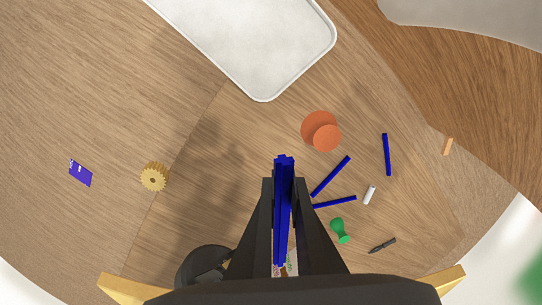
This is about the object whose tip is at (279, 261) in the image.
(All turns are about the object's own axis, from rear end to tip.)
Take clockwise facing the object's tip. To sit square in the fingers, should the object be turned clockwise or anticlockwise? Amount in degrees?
Anticlockwise, 13°

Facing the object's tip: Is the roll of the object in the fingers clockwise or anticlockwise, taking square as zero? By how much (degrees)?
Clockwise, 13°

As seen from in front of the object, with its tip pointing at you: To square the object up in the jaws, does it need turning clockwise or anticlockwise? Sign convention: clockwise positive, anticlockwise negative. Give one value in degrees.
-13
